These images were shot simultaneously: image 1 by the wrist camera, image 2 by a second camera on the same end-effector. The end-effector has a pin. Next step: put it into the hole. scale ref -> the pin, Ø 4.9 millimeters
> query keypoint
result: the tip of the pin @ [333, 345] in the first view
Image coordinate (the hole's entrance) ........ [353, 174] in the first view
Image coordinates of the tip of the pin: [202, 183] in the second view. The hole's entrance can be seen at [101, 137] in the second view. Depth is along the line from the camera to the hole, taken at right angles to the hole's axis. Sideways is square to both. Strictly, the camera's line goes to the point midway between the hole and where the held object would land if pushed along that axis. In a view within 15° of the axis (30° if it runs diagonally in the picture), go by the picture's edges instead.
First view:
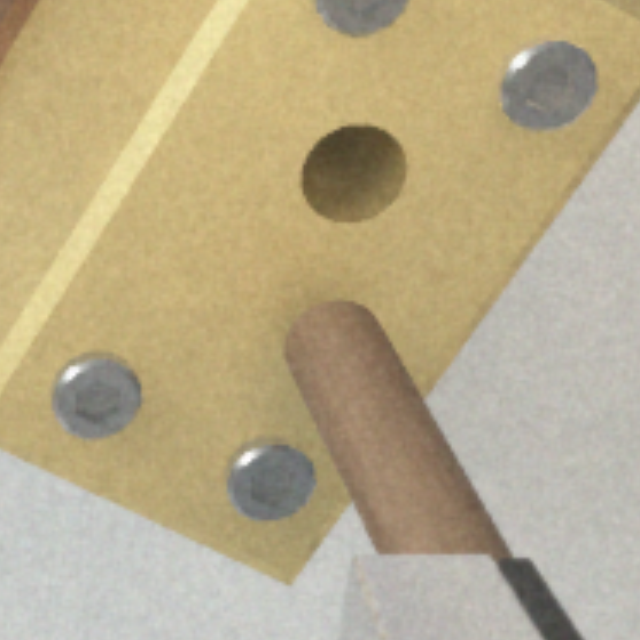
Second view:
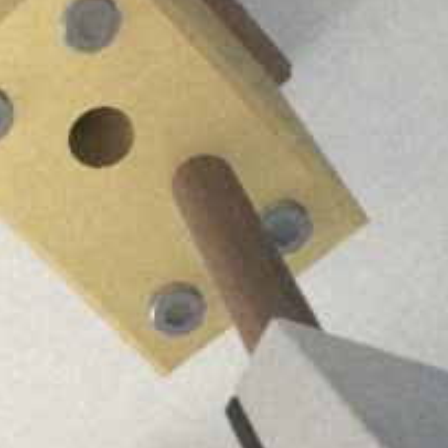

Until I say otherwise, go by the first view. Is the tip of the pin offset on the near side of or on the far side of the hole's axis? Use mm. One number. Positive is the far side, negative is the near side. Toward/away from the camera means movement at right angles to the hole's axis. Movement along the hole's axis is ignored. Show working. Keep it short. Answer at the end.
The first view: tip at [333, 345], hole at [353, 174]
The second view: tip at [202, 183], hole at [101, 137]
Let g be the gap along the axis, d the offset away from the first view's camera, and s the offset to the right in the first view
s ≈ -4.9 mm
In the first view it looks 6.8 mm out along the axis: 0.4 g + 0.91 d + 0.04 s = 6.8
In the second view it looks 5.7 mm across the axis (right is positive): 0.98 d + 0.2 s = 5.7
Solving: g = 2.0 mm, d = 6.8 mm
So: 6.8

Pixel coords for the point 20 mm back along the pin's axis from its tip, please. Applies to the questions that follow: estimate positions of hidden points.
[429, 527]

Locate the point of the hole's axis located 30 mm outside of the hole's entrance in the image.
[517, 432]

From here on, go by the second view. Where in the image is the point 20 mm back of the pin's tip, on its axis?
[267, 308]

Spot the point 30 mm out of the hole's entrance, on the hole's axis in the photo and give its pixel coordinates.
[182, 329]

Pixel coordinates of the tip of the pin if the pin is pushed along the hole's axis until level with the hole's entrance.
[197, 172]

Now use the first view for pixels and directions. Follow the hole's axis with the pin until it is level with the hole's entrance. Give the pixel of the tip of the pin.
[325, 329]
